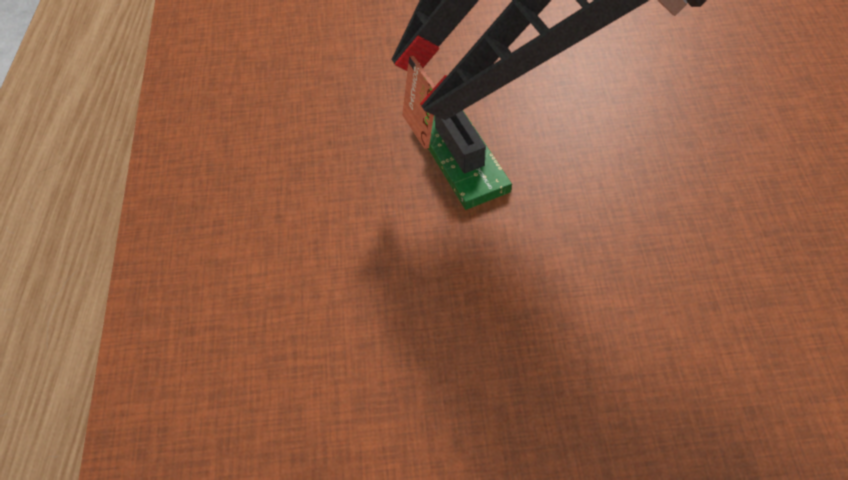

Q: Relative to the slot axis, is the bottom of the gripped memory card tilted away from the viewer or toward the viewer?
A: toward

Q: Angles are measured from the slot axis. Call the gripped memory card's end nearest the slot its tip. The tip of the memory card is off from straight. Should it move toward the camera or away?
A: away

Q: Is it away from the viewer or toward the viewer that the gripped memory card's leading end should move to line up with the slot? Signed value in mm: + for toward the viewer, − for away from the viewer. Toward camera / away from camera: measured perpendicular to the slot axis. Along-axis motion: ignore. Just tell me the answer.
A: -13.1

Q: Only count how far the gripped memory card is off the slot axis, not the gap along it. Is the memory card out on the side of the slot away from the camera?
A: No

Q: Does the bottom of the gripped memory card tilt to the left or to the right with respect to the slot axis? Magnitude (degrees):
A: 9 degrees left

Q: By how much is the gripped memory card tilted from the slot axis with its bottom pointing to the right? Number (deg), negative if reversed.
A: -9

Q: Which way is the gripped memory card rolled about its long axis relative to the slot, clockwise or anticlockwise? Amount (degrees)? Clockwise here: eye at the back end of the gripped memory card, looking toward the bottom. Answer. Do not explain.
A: 1 degree anticlockwise

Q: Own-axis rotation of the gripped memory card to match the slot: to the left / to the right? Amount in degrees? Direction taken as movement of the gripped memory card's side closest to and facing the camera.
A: 1 degree left

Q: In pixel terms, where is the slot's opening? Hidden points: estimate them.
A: (459, 126)

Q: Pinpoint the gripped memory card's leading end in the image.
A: (415, 131)

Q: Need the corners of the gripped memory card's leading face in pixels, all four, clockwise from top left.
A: (402, 115), (406, 114), (428, 148), (424, 149)

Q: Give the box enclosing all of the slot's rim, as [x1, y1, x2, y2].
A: [445, 107, 474, 145]

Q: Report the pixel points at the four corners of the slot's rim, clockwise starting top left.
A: (445, 110), (451, 107), (474, 143), (468, 145)

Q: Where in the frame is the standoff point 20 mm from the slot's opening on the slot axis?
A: (459, 95)

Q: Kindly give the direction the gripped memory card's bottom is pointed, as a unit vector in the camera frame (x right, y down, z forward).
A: [-0.12, 0.66, 0.74]

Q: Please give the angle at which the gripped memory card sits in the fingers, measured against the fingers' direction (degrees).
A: 36

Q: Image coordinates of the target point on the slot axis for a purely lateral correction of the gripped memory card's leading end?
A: (459, 108)

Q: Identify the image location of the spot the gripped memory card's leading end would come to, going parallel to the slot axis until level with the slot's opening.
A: (416, 149)

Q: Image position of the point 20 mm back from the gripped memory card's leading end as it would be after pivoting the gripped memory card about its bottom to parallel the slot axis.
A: (412, 99)
